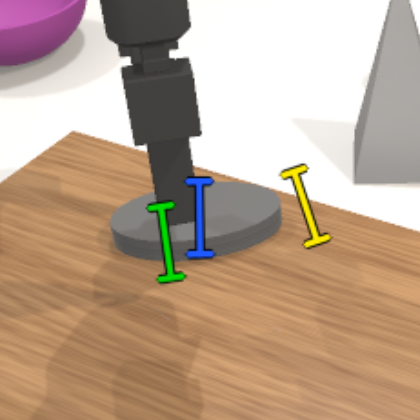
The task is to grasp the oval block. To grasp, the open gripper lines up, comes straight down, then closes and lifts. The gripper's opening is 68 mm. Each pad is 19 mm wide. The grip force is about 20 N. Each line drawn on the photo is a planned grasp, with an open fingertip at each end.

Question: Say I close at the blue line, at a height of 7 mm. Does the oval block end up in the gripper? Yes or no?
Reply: Yes
